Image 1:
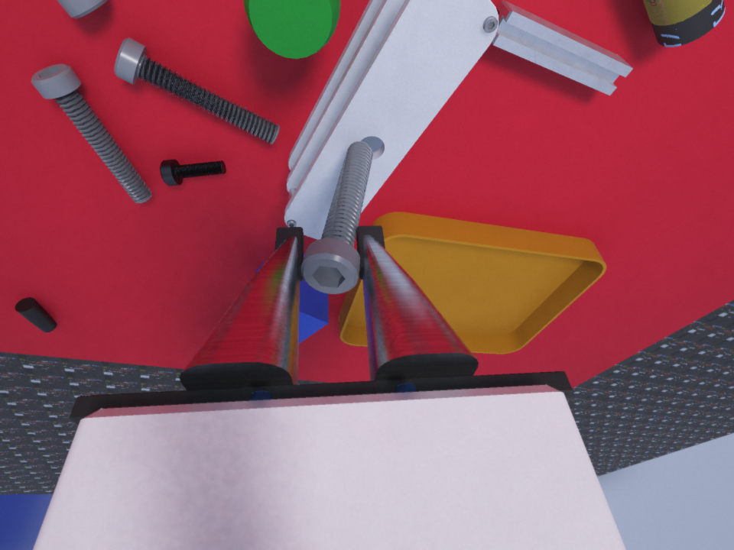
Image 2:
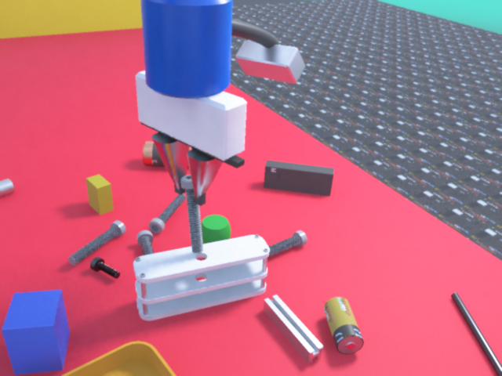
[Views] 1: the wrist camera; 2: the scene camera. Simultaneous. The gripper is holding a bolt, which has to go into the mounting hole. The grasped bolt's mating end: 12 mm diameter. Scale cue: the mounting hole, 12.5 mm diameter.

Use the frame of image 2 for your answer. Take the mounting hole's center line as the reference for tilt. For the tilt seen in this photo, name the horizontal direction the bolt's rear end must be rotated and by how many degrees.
Right, 5°
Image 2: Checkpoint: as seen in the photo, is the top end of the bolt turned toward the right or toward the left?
left
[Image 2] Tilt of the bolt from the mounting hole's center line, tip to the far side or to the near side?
near side
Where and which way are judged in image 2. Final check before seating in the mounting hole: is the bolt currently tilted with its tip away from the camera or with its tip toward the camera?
It is tilted with its tip 11° toward the camera.
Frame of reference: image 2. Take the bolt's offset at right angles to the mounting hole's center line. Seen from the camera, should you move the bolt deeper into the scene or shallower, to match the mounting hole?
Shallower
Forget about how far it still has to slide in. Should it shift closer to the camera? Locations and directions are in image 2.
Yes
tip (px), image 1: [360, 152]
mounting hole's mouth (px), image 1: [371, 148]
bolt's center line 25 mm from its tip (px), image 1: [352, 183]
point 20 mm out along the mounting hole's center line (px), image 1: [375, 175]
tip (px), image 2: [197, 251]
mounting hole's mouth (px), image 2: [201, 256]
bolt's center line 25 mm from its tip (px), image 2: [195, 228]
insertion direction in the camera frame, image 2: [-0.05, 0.85, 0.52]
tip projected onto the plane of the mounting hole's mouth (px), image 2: [197, 254]
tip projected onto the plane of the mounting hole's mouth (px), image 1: [359, 147]
